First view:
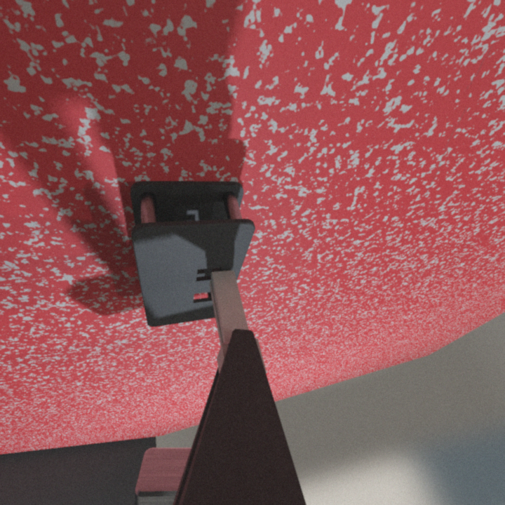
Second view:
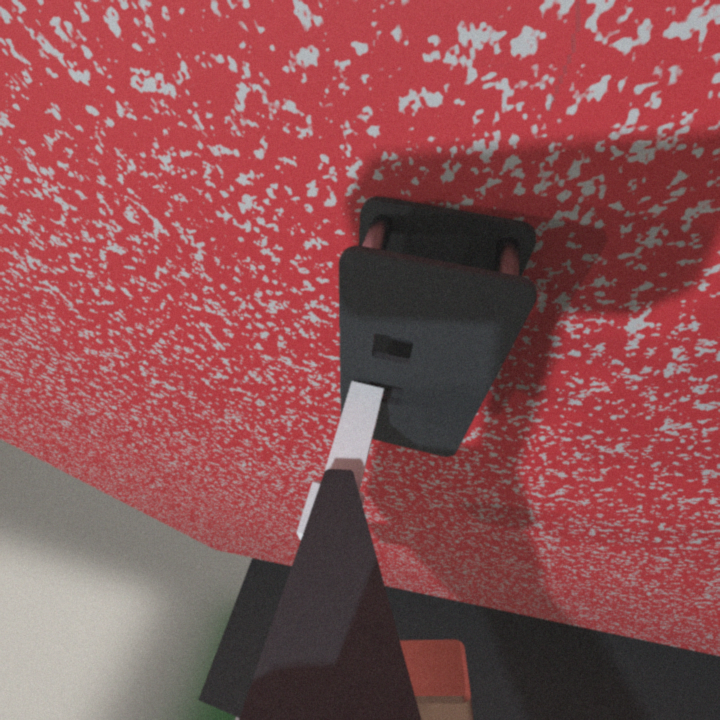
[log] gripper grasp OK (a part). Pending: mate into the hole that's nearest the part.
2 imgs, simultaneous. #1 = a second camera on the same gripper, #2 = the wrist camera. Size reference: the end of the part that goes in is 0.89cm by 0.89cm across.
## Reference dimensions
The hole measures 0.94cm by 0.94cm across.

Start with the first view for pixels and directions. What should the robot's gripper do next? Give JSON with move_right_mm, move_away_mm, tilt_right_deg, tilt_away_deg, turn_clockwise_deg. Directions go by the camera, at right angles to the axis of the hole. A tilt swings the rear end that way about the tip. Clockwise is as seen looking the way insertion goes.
{"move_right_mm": -4.7, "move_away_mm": -1.8, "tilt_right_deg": 0, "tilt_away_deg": 3, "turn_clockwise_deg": -1}
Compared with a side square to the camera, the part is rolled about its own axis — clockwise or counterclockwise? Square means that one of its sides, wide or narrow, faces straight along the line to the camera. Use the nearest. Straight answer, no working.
Clockwise
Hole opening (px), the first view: (208, 274)
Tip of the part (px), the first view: (221, 277)
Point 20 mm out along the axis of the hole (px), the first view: (217, 322)
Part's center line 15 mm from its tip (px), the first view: (228, 311)
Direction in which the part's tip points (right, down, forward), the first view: [-0.25, -0.78, 0.57]
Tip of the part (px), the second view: (366, 392)
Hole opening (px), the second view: (385, 393)
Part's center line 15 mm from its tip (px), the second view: (353, 442)
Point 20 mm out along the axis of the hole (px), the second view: (368, 459)
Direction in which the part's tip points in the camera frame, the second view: [0.24, -0.80, 0.55]
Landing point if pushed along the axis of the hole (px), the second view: (368, 388)
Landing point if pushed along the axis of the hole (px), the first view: (220, 274)
